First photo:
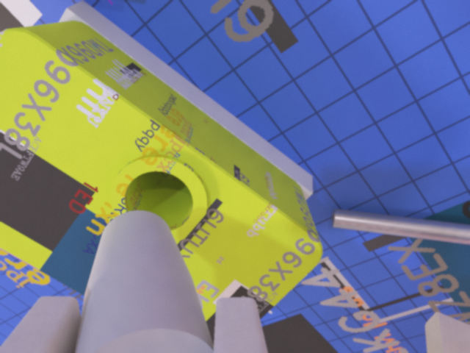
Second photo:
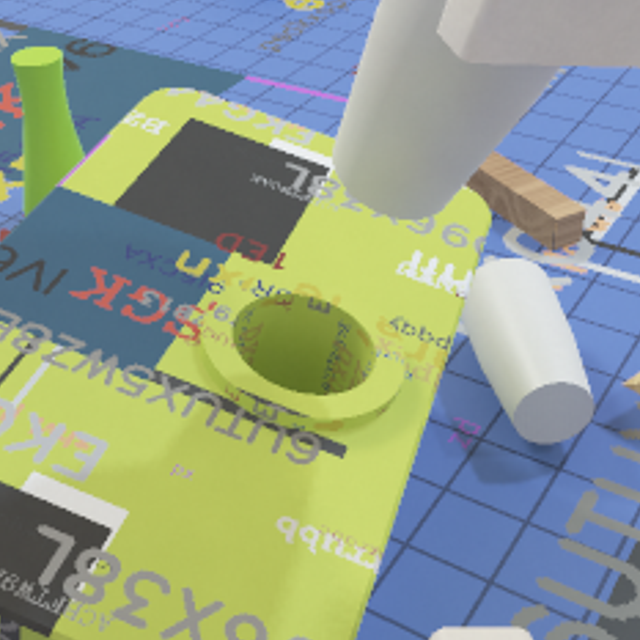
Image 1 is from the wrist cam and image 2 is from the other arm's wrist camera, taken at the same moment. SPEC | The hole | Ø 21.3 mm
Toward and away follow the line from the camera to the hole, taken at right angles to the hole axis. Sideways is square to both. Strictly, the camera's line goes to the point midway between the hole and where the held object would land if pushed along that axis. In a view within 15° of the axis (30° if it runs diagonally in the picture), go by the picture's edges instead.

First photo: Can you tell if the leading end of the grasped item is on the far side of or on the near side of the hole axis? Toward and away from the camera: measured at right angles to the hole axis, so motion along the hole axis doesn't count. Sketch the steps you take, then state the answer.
The first photo: tip at (137, 241), hole at (158, 202)
The second photo: tip at (392, 169), hole at (304, 341)
Let g be the gap along the axis, d the offset away from the first photo's camera, and s the offset to the right in the first photo
s ≈ -1.8 mm
In the first photo it looks 10.3 mm out along the axis: 0.48 g + 0.87 d + 0.01 s = 10.3
In the second photo it looks 24.4 mm out along the axis: 0.76 g - 0.1 d - 0.64 s = 24.4
Solving: g = 30.0 mm, d = -4.7 mm
So: near side

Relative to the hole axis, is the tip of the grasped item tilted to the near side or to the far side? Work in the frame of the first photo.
far side

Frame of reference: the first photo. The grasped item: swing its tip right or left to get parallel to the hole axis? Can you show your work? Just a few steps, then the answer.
Tip at (137, 241)
30 mm back along its center line: (143, 332)
If it were straight, that would be at (99, 336)
The difference has a component of 40.3 px right
At about 5.86 px/mm, that's 40.3 / 5.86 = 6.9 mm
Its back end leans asin(6.9 / 30) = 13° that way, so its tip points left
So: right
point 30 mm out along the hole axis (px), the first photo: (138, 259)
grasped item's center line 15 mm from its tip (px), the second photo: (440, 85)
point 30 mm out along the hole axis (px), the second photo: (357, 169)
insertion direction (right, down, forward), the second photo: [-0.19, 0.75, 0.64]
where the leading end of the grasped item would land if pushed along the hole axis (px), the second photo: (336, 340)
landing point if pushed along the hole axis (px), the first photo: (158, 187)
